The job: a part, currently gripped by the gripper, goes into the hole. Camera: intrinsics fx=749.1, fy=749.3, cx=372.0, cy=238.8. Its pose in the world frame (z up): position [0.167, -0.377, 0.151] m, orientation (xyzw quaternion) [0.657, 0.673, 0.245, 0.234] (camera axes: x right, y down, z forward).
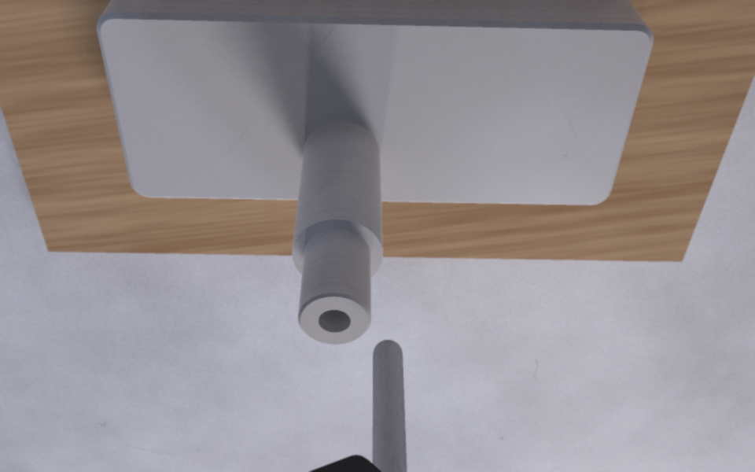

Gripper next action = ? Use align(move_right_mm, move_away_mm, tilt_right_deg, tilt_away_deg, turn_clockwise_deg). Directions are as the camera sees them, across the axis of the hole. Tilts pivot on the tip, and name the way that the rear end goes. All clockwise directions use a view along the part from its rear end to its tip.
align(-7.9, -0.8, 1, 0, 0)

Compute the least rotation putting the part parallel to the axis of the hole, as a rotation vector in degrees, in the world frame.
[-1, 0, 0]

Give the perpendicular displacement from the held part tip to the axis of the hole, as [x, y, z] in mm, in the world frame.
[-0.7, -7.9, 0.0]

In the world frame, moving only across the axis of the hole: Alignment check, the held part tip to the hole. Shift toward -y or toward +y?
-y
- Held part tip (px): (387, 343)
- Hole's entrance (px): (334, 321)
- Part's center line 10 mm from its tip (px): (388, 398)
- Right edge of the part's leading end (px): (394, 343)
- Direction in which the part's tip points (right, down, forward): [0.00, -0.64, 0.77]
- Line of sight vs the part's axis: 48°
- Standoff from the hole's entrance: 4 mm
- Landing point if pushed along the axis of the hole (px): (387, 325)
